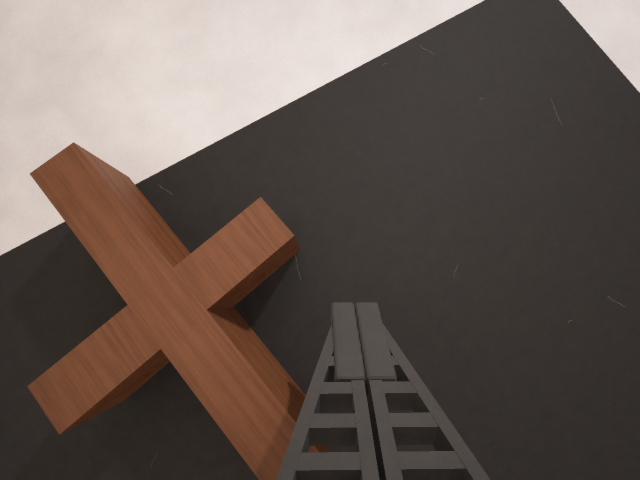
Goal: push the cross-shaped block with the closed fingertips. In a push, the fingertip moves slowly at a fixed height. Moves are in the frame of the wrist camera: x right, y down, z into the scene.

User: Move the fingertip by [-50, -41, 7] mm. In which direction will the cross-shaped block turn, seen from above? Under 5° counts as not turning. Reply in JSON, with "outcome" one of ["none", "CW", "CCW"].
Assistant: {"outcome": "CCW"}

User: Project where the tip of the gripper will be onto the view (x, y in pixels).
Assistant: [226, 204]

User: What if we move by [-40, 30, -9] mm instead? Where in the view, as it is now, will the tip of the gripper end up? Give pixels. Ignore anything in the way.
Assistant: [239, 407]

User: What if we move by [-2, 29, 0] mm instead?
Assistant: [348, 390]
